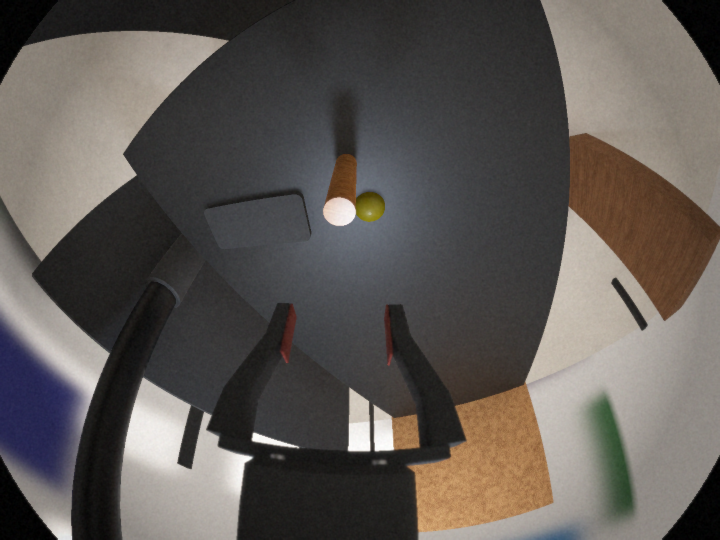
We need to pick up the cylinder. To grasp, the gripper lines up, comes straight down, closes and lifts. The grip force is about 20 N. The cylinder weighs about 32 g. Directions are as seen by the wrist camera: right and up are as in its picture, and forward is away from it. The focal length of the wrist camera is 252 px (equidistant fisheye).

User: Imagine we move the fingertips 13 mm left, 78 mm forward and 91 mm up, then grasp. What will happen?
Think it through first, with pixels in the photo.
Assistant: Open fingertips: (305, 192) and (360, 191)
Their height above the table: 80 mm
Way in: clear.
The fingers overlap it by 37 mm from their tips.
Width at the pads: 25 mm
Once gripped, the pads press on it head-on.
Weight: about 32 g
Center of mass: (343, 182), 0 mm horizontally from the middle of where it's gripped
The pads can hold that.
Answer: It's held firmly, and lifts cleanly.
